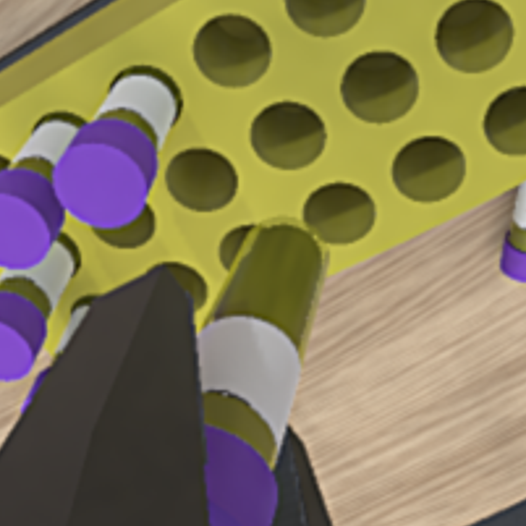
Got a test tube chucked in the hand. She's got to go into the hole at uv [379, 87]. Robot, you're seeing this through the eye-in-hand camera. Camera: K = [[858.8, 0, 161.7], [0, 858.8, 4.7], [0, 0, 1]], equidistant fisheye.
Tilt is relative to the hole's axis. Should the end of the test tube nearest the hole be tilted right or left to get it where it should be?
left

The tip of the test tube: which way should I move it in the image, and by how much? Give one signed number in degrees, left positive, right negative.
5°

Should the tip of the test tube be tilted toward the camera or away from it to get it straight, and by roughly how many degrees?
Toward the camera, 9°

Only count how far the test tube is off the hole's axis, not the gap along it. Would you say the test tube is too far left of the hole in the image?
Yes

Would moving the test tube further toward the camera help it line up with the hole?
Yes
